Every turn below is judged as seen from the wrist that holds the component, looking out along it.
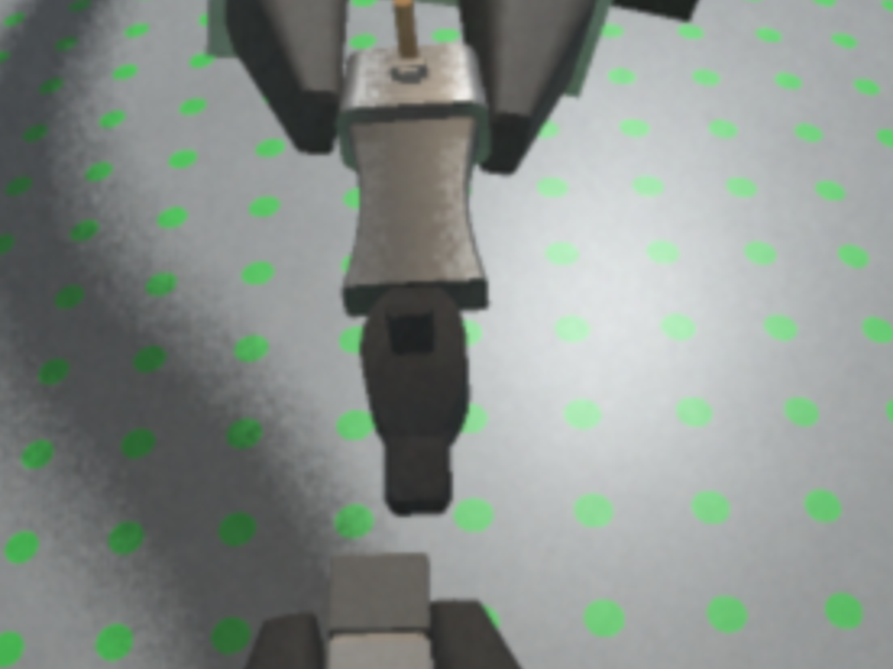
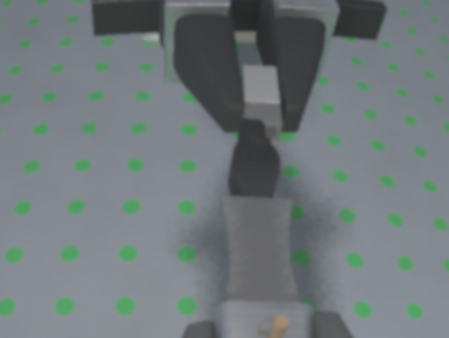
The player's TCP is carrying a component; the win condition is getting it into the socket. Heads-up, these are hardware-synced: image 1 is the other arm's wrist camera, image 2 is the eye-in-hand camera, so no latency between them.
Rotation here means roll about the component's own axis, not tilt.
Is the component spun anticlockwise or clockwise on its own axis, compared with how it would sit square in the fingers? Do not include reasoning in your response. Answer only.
Clockwise
